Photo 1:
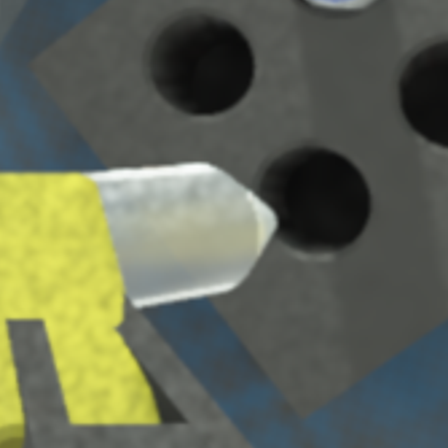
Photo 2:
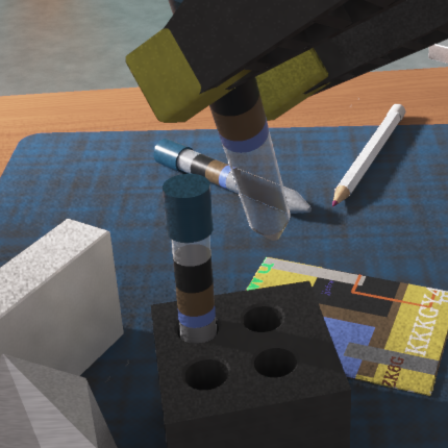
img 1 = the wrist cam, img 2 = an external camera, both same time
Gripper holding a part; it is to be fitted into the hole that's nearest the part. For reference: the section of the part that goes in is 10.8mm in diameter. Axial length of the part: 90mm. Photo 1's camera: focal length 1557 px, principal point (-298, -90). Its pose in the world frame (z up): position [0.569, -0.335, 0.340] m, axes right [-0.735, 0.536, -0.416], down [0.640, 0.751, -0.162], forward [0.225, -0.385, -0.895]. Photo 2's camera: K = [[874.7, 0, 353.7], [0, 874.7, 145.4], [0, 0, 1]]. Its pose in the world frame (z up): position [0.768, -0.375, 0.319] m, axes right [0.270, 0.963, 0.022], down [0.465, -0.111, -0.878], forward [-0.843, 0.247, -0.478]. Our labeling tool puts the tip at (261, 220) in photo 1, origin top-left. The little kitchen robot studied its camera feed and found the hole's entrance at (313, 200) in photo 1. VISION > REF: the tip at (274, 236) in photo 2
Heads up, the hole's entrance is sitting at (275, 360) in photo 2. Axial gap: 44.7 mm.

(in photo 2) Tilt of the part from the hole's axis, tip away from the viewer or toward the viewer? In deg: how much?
Away, 24°
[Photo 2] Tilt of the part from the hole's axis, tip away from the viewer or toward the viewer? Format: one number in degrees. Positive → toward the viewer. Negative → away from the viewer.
-24
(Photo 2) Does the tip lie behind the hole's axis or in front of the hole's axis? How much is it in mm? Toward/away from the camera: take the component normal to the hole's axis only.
In front, 2 mm
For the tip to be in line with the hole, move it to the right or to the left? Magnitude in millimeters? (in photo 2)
Left, 1 mm
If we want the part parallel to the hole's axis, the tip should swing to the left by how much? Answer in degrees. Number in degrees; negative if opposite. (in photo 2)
+8
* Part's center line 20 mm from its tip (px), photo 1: (132, 237)
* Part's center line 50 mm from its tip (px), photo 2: (239, 117)
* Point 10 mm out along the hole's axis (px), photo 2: (274, 333)
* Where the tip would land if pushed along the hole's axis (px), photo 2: (278, 366)
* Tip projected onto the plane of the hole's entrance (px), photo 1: (298, 215)
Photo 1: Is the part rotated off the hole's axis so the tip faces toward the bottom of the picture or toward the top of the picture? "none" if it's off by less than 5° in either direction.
none
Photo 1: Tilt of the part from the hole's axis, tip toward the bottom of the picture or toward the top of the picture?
Up
